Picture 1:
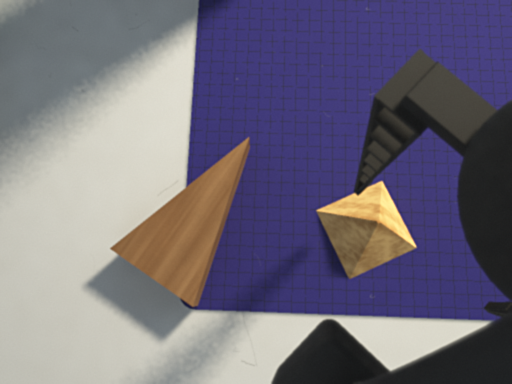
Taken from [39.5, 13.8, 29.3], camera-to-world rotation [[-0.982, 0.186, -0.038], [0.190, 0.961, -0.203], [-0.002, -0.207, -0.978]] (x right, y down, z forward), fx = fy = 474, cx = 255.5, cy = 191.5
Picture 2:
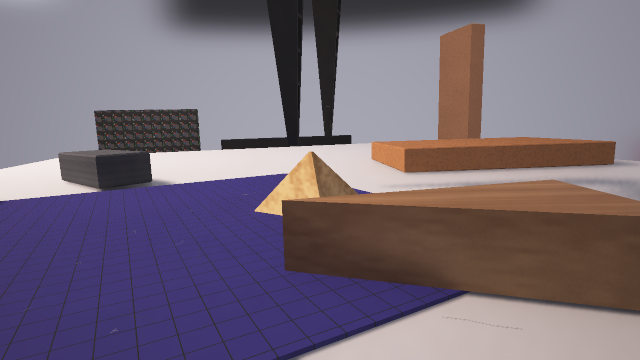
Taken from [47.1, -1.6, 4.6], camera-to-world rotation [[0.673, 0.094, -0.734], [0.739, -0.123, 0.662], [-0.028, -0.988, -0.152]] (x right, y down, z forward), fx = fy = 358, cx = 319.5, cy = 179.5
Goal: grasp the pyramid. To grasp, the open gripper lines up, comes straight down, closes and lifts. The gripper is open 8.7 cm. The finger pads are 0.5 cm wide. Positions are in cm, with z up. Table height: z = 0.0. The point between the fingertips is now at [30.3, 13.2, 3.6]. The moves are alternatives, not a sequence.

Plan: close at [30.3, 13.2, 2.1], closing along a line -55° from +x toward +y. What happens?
It slips out of the fingers as they lift.

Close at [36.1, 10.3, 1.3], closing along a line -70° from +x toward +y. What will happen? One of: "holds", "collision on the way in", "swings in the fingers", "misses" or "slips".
misses

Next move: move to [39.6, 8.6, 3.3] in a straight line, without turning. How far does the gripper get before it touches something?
All the way
